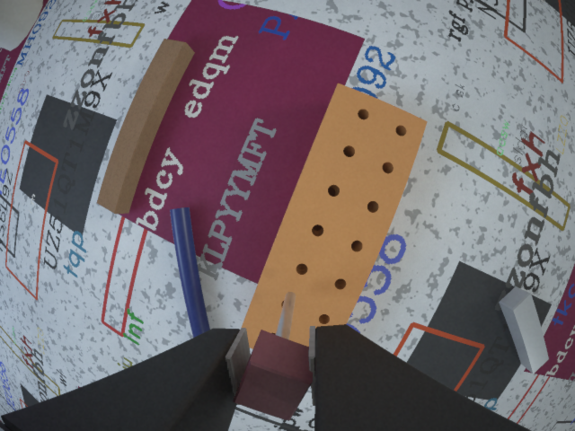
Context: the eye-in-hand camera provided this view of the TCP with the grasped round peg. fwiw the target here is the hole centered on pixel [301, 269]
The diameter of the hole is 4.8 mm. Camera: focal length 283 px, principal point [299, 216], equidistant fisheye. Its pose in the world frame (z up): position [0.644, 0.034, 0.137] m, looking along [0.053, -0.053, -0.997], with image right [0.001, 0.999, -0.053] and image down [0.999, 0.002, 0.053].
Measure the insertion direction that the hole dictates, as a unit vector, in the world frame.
[0.00, 0.00, -1.00]

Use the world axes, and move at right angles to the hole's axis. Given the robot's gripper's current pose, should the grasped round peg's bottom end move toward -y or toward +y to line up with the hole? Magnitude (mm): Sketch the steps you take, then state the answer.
Move to the right ≈ 2.0 mm, along [0.21, 0.98, 0.00]
Move further from the camera ≈ -10.1 mm, along [0.98, -0.21, 0.00]
y: 2.0 × 0.98 + -10.1 × -0.21 = 4.1 mm
Final answer: 4.1 mm +y

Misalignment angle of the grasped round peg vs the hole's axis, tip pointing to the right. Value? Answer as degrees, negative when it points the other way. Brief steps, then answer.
Tip at [290, 296]
50 mm back along its center line: [274, 373]
If it were straight, that would be at [272, 366]
The difference has a component of 3.6 px to the right
At about 4.35 px/mm, that's 3.6 / 4.35 = 0.8 mm
Its tail end leans asin(0.8 / 50) = 1° that way, so its tip points to the left
Final answer: -1

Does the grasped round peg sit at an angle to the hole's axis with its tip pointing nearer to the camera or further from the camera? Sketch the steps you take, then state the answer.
Tip at [290, 296]
50 mm back along its center line: [274, 373]
If it were straight, that would be at [272, 366]
The difference has a component of 7.4 px further from the camera
At about 3.38 px/mm, that's 7.4 / 3.38 = 2.2 mm
Its tail end leans asin(2.2 / 50) = 3° that way, so its tip points nearer to the camera
Final answer: Nearer

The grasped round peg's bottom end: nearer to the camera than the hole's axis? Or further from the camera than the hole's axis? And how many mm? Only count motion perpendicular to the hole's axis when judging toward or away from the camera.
10.1 mm further

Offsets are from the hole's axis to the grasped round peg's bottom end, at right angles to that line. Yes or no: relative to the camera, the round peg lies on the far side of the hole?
Yes

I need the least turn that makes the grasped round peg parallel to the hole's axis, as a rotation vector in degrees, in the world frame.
[0, -3, 0]

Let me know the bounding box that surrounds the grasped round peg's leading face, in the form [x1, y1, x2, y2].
[285, 291, 295, 301]

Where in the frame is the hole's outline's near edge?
[303, 263]

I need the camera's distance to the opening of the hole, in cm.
11.7 cm

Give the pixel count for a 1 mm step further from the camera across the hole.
2.4

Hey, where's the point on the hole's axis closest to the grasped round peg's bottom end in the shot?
[301, 273]

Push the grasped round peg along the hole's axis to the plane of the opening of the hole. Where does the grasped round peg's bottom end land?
[292, 290]
